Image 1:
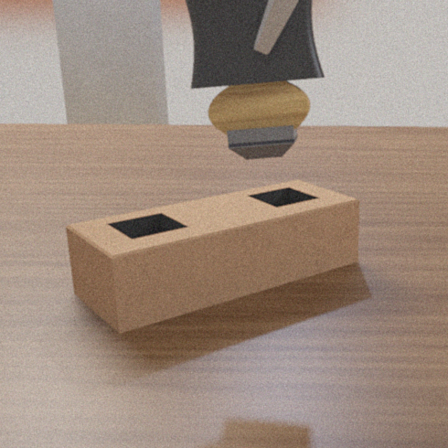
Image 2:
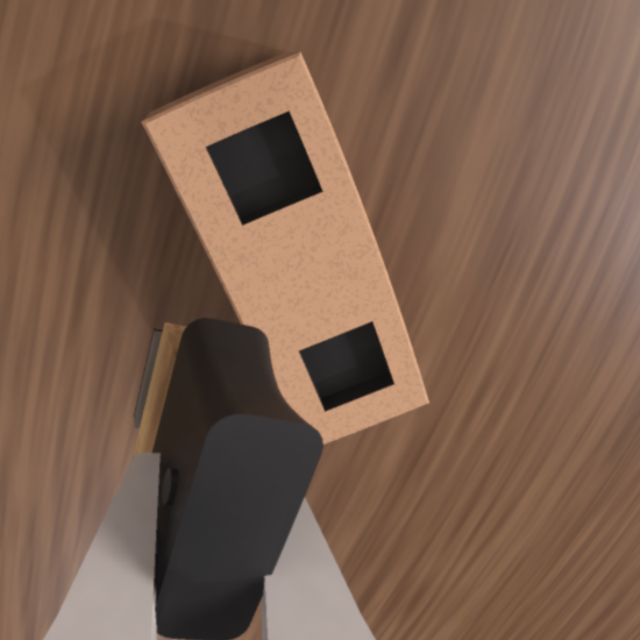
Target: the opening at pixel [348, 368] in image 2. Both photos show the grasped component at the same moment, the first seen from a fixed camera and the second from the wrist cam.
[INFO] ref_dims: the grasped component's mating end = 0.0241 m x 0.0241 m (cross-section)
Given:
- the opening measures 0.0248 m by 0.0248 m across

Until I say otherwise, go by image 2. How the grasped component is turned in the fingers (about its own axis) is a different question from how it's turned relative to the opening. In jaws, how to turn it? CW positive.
-15°
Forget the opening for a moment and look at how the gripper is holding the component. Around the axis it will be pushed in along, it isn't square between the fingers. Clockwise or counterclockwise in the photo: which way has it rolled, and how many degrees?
clockwise, 15 degrees
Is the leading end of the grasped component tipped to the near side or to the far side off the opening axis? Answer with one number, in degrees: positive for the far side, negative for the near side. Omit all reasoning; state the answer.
1
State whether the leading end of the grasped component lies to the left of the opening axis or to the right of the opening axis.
left
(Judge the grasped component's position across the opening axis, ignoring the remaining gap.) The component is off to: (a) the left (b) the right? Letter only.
a
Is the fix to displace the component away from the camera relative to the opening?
Yes
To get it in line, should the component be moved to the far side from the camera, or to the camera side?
To the far side from the camera, 26.3 mm.
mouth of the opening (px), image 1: [283, 196]
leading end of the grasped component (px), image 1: [265, 156]
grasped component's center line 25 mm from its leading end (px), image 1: [259, 89]
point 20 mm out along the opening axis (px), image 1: [282, 154]
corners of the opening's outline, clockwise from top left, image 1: [246, 195], [288, 187], [320, 198], [276, 207]
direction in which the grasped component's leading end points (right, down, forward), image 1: [0.08, 0.97, 0.22]
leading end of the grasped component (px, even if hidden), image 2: [188, 371]
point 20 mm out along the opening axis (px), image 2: [361, 401]
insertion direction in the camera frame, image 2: [0.00, -0.47, 0.88]
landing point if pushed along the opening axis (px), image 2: [191, 321]
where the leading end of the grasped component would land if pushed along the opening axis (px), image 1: [267, 232]
